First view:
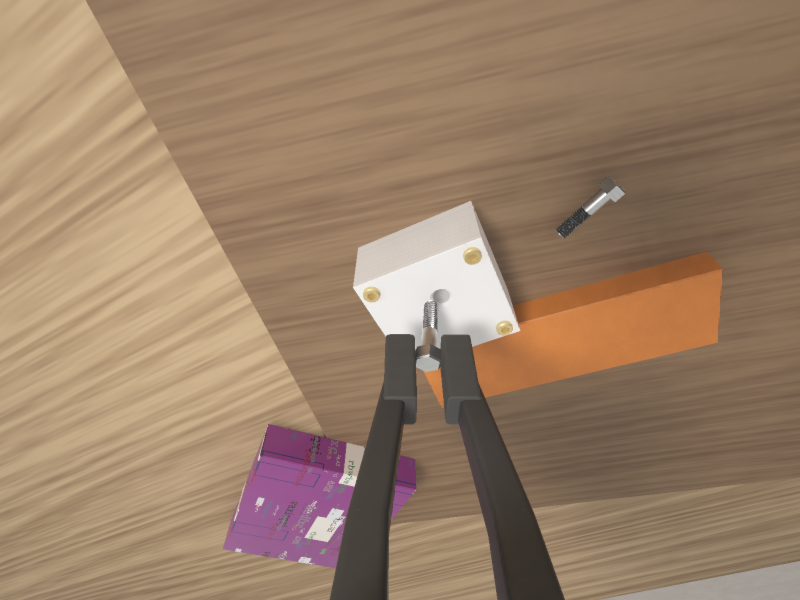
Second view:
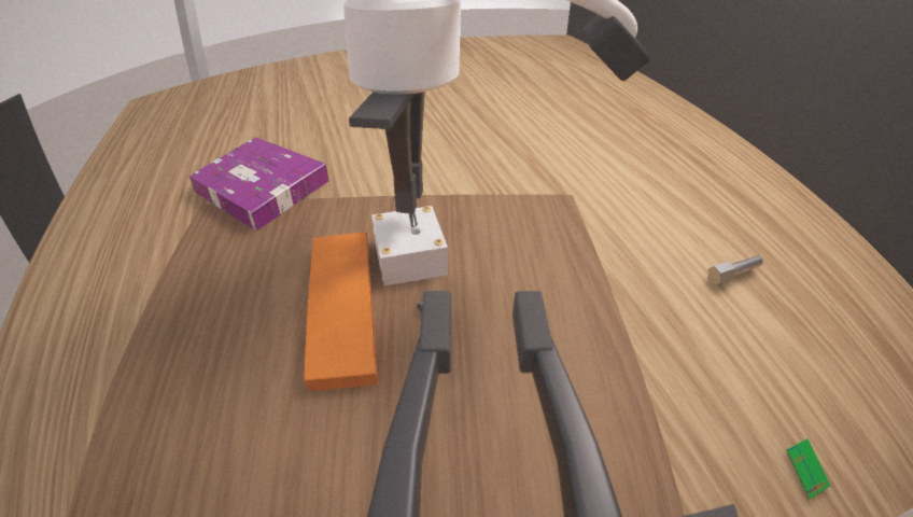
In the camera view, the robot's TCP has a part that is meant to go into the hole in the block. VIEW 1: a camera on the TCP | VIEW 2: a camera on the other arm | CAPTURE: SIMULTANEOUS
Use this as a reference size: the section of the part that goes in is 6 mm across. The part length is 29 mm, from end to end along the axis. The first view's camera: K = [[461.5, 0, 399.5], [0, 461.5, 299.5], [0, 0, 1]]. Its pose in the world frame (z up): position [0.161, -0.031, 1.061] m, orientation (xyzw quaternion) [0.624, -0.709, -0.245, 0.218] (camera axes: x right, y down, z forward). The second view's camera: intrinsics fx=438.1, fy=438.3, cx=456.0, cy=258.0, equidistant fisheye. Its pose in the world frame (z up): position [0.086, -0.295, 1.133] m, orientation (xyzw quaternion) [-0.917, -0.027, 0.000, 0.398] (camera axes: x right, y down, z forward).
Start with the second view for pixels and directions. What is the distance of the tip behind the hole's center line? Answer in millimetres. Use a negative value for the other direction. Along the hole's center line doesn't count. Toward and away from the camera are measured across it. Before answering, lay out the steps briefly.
The second view: tip at (414,225), hole at (415,231)
The first view: tip at (431,304), hole at (441,298)
Let g be the gap along the axis, d the offset away from the second view's camera, and s the offset to the right in the second view
s ≈ -0.8 mm
In the second view it looks 4.4 mm out along the axis: 0.77 g + 0.64 d = 4.4
In the first view it looks -4.4 mm across the axis (right is positive): -0.99 d - 0.13 s = -4.4
Solving: g = 1.9 mm, d = 4.5 mm
=> 4.5
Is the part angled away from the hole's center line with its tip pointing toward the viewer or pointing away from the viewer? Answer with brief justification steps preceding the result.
If it were straight, the part would be seen about 51° from end-on
It's seen about 59° from end-on
Its rear end leans 59 - 51 = 8° away from the viewer, so its tip points toward the viewer
=> Toward
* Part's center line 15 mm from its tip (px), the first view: (429,334)
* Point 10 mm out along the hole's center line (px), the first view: (443,313)
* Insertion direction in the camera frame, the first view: [0.00, -0.62, 0.79]
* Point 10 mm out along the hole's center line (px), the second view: (415,221)
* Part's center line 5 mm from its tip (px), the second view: (413,220)
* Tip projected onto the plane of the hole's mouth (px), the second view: (414,227)
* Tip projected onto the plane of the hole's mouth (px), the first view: (431,301)
